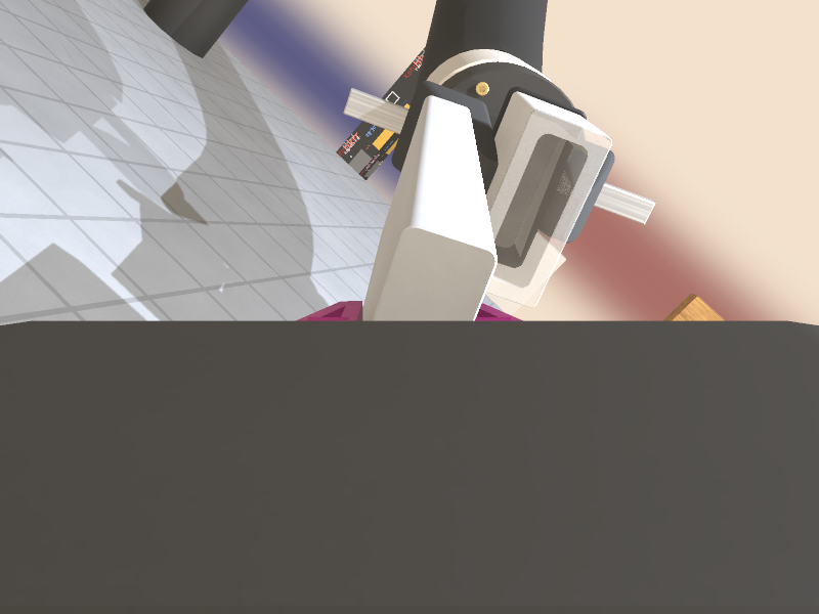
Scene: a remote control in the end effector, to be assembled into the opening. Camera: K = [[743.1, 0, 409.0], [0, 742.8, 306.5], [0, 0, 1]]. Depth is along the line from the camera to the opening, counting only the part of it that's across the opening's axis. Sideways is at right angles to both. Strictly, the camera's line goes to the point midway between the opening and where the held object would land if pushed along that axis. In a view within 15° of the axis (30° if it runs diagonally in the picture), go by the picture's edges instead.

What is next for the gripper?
Tilt the remote control's tail end 2.6° to the right, pivoting on its tip. Turn it 2.2° clockwise, as seen from its tail end. Shift the remote control 26.0 mm to the right and 22.1 mm away from the viewer. Then push it straight in.

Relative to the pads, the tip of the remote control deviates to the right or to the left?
right

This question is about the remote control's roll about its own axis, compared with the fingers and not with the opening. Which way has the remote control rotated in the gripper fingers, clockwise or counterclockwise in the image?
Clockwise

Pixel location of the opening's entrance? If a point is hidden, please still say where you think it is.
(533, 214)

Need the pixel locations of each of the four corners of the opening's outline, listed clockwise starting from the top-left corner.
(541, 130), (591, 149), (526, 290), (480, 274)

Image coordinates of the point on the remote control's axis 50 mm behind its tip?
(418, 229)

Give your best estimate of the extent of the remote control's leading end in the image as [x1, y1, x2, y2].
[380, 93, 472, 250]

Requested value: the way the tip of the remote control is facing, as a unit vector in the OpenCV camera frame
[0.04, -0.40, 0.91]

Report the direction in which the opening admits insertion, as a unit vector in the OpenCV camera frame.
[0.00, -0.39, 0.92]

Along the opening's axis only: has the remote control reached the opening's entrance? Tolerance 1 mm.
yes

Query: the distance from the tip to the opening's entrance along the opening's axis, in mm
0.9 mm

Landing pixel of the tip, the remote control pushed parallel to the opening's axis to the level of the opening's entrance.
(424, 174)
